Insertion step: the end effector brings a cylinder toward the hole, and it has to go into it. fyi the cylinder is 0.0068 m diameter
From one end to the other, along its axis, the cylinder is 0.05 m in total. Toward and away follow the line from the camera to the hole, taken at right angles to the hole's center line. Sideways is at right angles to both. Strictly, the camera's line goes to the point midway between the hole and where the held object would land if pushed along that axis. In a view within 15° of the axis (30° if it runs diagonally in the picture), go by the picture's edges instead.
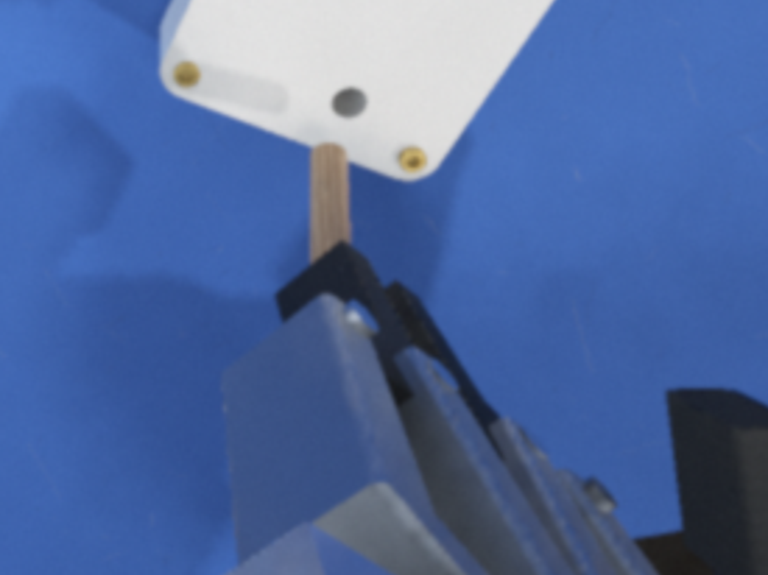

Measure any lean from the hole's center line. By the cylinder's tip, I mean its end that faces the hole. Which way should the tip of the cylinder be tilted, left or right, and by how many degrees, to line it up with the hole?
Left, 13 degrees

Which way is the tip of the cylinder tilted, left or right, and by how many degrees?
Right, 13 degrees

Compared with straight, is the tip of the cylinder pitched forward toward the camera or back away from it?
The tip is pitched forward toward the camera.

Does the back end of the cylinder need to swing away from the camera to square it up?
No

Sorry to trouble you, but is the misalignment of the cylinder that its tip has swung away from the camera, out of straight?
No

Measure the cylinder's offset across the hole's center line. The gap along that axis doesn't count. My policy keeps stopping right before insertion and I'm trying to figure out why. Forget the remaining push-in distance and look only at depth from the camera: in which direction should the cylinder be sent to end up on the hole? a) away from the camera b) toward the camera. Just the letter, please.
b

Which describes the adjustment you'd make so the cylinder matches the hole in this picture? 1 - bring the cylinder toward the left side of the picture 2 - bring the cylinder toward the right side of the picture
2
